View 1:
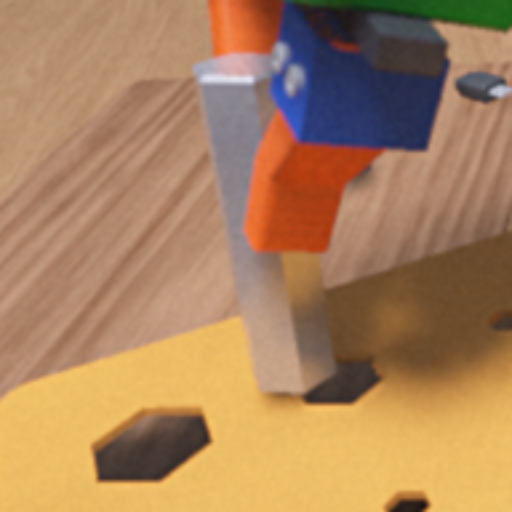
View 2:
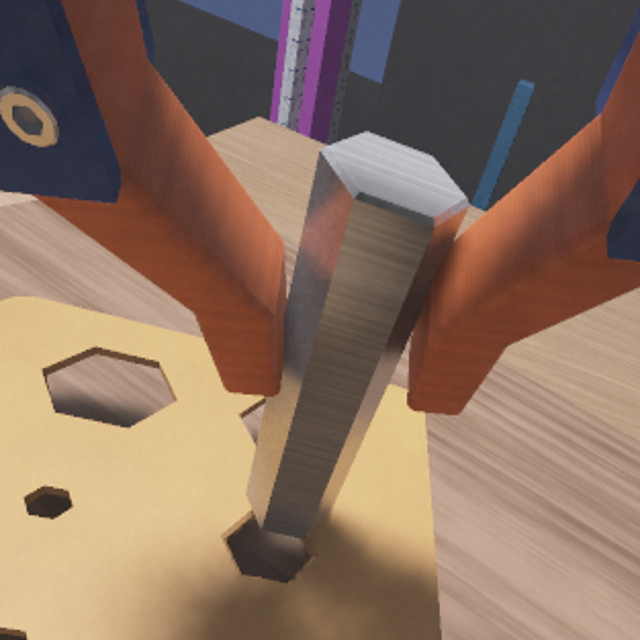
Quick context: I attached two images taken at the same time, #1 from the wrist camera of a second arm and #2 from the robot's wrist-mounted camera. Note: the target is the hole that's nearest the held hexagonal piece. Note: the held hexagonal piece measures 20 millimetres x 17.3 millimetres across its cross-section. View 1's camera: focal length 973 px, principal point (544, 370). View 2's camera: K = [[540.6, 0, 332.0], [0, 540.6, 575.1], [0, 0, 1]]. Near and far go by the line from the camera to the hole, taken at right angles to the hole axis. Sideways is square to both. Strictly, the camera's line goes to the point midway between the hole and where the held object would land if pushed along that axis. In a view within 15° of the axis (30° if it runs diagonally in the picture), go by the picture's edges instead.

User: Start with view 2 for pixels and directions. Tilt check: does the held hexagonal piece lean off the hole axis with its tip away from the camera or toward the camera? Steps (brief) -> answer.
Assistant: If it were straight, the held hexagonal piece would be seen about 44° from end-on
It's seen about 38° from end-on
Its top leans 44 - 38 = 6° toward the camera, so its tip points away from the camera
Answer: Away

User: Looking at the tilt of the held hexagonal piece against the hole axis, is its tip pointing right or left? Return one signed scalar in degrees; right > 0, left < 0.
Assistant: -3

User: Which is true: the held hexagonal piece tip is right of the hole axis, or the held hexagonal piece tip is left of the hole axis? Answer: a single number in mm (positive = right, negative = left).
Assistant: +1.8

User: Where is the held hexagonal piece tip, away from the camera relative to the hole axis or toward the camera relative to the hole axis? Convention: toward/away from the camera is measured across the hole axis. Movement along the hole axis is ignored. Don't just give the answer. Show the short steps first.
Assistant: View 2: tip at (287, 506), hole at (270, 545)
View 1: tip at (293, 373), hole at (339, 378)
Let g be the gap along the axis, d the offset away from view 2's camera, and s the offset to the right in view 2
s ≈ 1.8 mm
In view 2 it looks 9.8 mm out along the axis: 0.64 g + 0.77 d - 0.01 s = 9.8
In view 1 it looks 3.7 mm out along the axis: 0.81 g - 0.04 d + 0.59 s = 3.7
Solving: g = 3.7 mm, d = 9.6 mm
Answer: Away
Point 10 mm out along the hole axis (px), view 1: (329, 344)
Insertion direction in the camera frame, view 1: [0.09, 0.79, 0.61]
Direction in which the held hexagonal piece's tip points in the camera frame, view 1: [0.00, 0.84, 0.54]
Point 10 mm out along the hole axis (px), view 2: (276, 515)
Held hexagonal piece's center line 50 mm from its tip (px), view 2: (350, 318)
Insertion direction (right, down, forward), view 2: [-0.23, 0.58, 0.78]
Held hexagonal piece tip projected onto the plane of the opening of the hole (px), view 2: (285, 516)
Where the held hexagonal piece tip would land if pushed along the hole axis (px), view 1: (297, 386)

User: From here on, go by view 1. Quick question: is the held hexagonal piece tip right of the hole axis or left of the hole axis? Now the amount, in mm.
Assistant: Left, 9.7 mm

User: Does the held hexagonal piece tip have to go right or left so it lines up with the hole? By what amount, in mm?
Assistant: Right, 9.7 mm
